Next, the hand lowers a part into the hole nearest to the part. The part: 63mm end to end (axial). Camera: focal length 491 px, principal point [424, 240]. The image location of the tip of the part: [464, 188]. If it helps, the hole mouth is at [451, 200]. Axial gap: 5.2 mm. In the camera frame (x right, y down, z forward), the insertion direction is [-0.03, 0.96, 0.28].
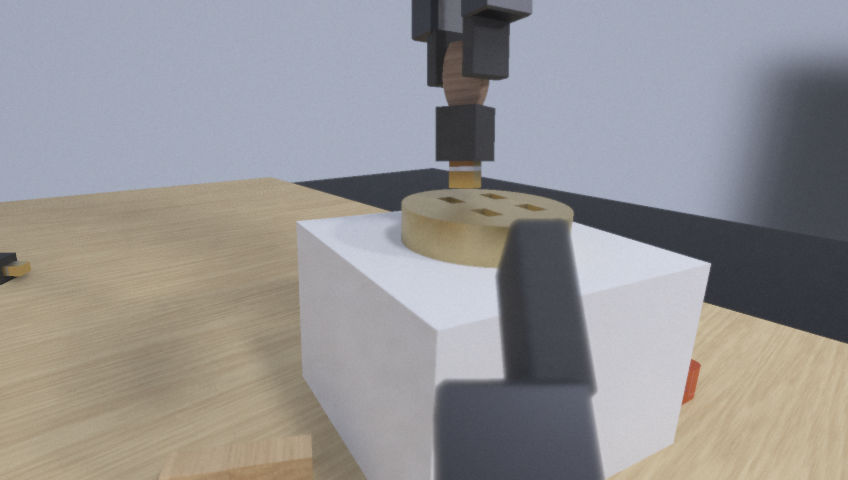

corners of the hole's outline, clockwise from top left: [436, 198], [450, 196], [466, 202], [451, 203]
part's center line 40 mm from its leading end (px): [465, 96]
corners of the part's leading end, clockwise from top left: [449, 188], [457, 187], [480, 187], [472, 188]
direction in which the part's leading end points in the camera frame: [0.00, 0.99, 0.15]
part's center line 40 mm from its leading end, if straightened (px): [470, 95]
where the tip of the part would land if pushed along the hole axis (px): [464, 199]
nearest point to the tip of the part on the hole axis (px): [451, 188]
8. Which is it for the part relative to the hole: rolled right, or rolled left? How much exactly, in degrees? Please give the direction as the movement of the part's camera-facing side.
right, 27°
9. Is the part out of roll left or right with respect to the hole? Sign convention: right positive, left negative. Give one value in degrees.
27
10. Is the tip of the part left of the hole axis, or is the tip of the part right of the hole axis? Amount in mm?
right, 5.9 mm
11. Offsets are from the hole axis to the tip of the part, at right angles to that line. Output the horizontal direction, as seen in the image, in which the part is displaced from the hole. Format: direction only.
right
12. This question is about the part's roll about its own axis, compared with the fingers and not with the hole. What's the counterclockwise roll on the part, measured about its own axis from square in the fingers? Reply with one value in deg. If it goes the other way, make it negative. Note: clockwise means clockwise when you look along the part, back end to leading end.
27
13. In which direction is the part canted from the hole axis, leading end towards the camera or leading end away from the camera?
towards
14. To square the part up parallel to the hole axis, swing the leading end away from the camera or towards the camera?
away
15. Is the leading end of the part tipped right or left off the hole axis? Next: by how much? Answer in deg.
right, 3°
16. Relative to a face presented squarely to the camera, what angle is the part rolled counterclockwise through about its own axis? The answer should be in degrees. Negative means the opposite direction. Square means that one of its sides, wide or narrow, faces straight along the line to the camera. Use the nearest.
-28
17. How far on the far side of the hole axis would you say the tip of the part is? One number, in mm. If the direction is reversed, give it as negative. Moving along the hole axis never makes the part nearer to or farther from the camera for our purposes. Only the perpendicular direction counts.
3.4
